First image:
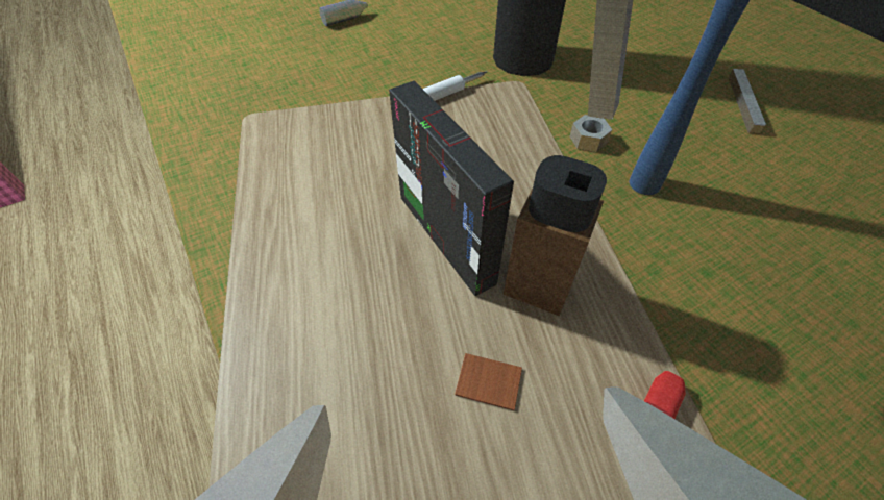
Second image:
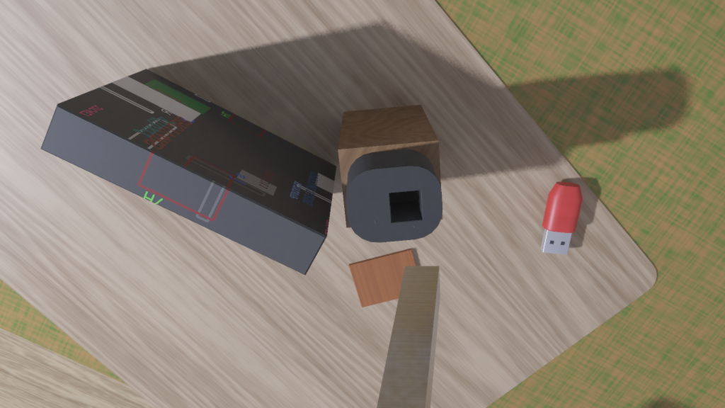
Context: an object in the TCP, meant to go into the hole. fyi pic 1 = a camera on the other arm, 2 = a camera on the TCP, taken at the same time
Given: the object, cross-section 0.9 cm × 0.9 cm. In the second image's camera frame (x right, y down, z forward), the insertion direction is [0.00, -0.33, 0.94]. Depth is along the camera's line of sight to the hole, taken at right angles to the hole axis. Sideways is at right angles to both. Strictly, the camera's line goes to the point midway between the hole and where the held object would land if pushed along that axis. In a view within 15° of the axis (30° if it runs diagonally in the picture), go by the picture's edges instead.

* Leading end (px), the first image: (603, 111)
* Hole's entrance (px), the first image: (578, 180)
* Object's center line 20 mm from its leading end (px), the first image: (608, 62)
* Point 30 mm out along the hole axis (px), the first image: (595, 127)
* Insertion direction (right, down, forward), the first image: [0.01, 0.60, 0.80]
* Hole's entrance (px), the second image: (406, 206)
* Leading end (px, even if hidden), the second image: (422, 279)
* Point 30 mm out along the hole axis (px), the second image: (413, 241)
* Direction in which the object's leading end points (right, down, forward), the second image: [0.16, -0.40, 0.90]
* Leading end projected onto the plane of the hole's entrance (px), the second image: (411, 224)
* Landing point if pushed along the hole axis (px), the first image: (577, 190)
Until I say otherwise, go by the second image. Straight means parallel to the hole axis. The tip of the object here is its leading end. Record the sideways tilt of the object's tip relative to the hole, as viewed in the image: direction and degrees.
Right, 10°
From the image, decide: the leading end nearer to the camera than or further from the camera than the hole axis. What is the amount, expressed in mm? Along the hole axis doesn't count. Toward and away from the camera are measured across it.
6.4 mm further
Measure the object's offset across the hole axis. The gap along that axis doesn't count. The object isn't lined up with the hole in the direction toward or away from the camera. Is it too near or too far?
Too far
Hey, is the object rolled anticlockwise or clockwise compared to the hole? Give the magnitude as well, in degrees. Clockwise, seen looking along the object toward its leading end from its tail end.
1° clockwise
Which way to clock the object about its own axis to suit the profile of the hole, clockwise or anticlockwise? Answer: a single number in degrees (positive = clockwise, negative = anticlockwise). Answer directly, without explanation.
-1
